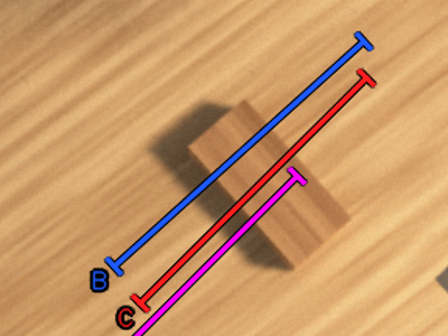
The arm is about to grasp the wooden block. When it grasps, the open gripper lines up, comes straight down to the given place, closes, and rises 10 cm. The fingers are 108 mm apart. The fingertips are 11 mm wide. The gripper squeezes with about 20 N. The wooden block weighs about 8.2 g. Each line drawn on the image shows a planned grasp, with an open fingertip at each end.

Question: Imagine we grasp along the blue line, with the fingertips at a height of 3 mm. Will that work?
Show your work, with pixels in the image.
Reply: Open fingertips: [114, 266] and [363, 41]
Way in: clear.
The fingers overlap it by 9 mm from their tips.
Width at the pads: 22 mm
Once gripped, the pads press on it head-on.
Weight: about 8.2 g
Center of mass: [268, 186], 14 mm horizontally from the middle of where it's gripped
The pads can hold that.
Answer: Yes.
